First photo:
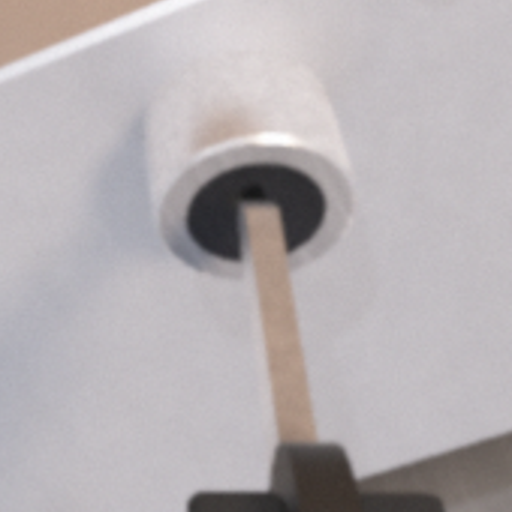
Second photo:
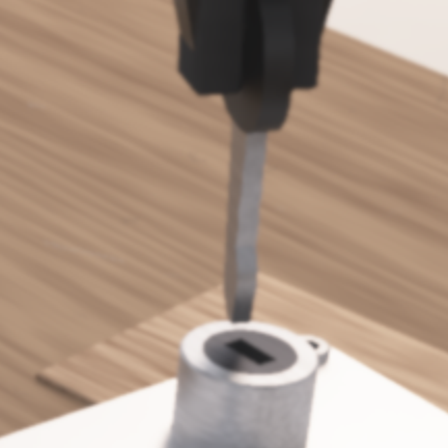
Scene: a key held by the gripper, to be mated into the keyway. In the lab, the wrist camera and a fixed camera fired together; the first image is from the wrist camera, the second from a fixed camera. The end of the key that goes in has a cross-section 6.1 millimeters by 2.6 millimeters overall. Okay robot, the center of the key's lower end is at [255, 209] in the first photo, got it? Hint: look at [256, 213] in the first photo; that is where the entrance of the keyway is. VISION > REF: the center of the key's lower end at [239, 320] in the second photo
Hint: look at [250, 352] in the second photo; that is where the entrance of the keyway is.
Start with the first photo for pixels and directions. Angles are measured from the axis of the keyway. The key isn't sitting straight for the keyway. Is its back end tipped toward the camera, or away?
Toward
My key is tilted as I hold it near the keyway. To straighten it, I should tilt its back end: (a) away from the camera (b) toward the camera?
a
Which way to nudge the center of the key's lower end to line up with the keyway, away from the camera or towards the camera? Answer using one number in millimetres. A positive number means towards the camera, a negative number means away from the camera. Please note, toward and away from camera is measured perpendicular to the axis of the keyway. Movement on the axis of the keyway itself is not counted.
-3.4
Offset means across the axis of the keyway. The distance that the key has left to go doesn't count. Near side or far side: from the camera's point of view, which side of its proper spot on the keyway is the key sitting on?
Near side
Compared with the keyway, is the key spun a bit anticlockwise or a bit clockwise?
clockwise
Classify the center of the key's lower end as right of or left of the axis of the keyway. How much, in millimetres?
0.0 mm
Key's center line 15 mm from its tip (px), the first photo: [276, 350]
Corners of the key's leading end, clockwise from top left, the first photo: [239, 201], [271, 201], [269, 218], [238, 217]
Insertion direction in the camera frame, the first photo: [-0.04, -0.58, 0.81]
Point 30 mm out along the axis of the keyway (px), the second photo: [279, 130]
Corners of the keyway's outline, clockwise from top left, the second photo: [222, 344], [241, 338], [277, 359], [259, 366]
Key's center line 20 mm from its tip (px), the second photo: [247, 172]
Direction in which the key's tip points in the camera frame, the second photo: [-0.05, 0.92, 0.38]
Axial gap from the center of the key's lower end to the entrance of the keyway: 2.7 mm
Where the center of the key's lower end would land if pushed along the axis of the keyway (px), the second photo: [236, 339]
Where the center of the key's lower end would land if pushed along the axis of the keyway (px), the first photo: [249, 186]
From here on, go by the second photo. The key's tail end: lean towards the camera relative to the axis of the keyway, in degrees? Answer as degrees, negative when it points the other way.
-1
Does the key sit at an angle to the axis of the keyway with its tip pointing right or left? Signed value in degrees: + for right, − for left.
4
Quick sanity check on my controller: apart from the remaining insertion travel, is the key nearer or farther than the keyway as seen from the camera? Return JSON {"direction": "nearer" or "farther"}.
{"direction": "farther"}
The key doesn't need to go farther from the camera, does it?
No, it doesn't.
